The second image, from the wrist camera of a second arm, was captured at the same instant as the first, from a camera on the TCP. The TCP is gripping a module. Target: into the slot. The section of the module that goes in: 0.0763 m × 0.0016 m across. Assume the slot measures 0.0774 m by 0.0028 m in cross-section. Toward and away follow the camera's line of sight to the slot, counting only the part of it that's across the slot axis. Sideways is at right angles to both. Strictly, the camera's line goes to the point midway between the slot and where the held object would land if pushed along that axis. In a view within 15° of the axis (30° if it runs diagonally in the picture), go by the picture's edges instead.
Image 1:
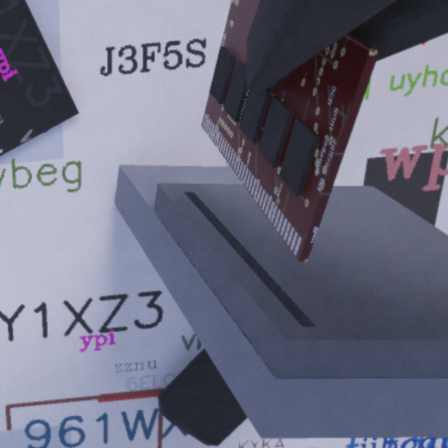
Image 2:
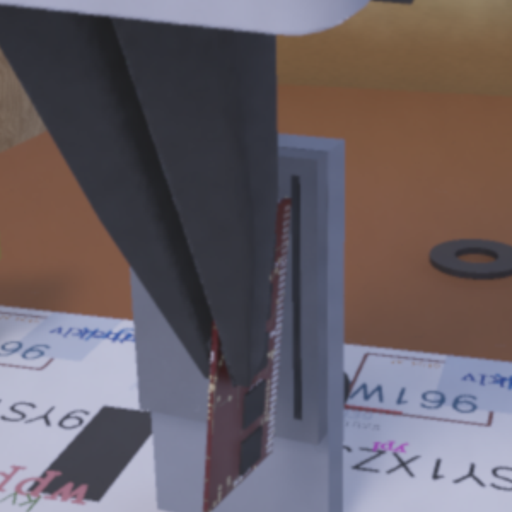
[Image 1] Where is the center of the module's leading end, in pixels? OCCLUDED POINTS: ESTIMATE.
[244, 182]

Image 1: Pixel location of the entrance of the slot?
[237, 246]

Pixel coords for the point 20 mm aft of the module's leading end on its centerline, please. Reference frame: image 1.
[269, 93]

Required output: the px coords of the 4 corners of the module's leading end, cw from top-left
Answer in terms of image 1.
[202, 128], [208, 129], [303, 258], [295, 258]

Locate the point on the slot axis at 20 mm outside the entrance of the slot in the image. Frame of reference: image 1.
[255, 161]

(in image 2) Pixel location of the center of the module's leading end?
[279, 328]

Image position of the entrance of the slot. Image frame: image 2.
[296, 302]

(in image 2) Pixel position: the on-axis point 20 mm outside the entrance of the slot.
[269, 329]

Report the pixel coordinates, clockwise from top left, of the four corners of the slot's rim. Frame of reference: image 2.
[290, 176], [299, 177], [302, 419], [293, 417]

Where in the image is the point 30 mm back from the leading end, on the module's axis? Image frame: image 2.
[227, 366]

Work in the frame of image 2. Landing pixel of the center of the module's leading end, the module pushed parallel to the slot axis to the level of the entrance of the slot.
[298, 308]

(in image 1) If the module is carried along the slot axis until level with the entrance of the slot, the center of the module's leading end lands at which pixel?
[232, 243]

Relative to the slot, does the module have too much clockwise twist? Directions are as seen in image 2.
Yes.

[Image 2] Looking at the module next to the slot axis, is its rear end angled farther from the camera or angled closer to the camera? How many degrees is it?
Closer, 2°

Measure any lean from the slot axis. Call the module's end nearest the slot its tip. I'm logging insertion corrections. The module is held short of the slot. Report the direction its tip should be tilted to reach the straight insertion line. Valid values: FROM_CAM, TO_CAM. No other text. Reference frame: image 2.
TO_CAM

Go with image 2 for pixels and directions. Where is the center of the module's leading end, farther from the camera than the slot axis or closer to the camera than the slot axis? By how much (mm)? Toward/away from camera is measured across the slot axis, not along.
Farther, 1.0 mm

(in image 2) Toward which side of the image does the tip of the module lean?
Right
